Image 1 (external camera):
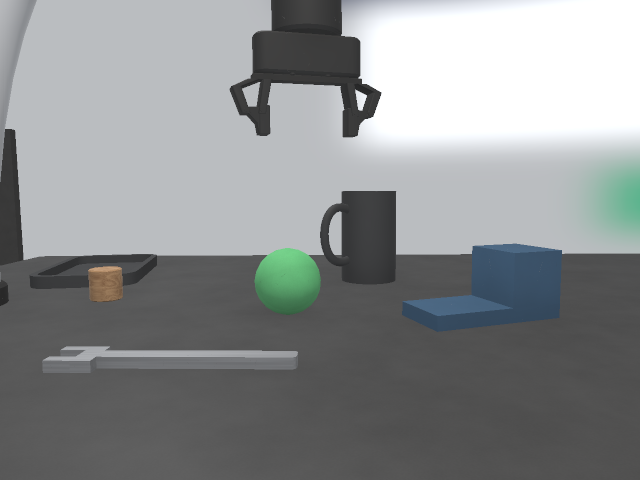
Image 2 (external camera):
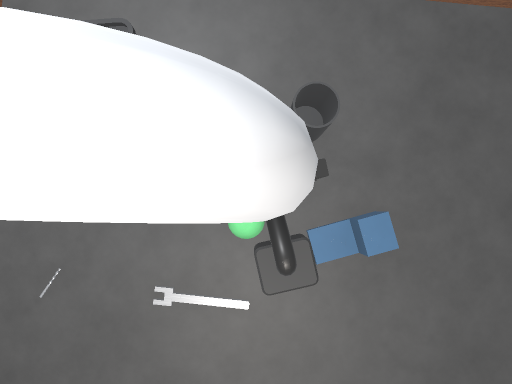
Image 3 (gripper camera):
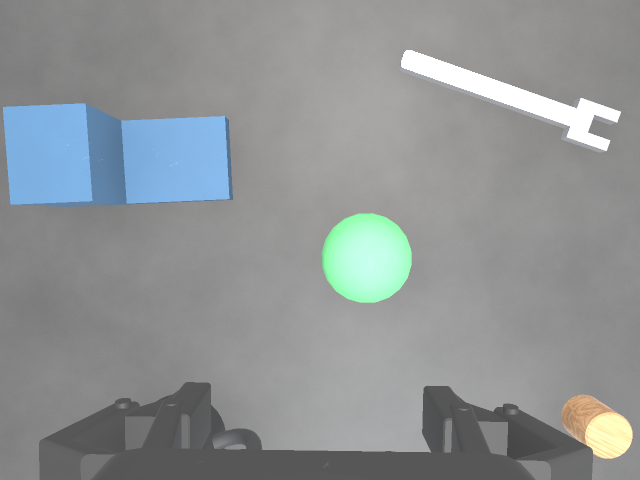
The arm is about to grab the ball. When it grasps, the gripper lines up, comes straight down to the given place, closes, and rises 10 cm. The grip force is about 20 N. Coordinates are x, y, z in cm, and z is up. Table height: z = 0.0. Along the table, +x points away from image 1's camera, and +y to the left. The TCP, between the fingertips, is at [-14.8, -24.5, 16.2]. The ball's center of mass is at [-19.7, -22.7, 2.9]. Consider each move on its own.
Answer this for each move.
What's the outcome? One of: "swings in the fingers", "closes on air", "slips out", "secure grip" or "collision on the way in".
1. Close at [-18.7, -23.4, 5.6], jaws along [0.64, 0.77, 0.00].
slips out
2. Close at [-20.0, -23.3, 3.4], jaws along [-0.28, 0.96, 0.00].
secure grip
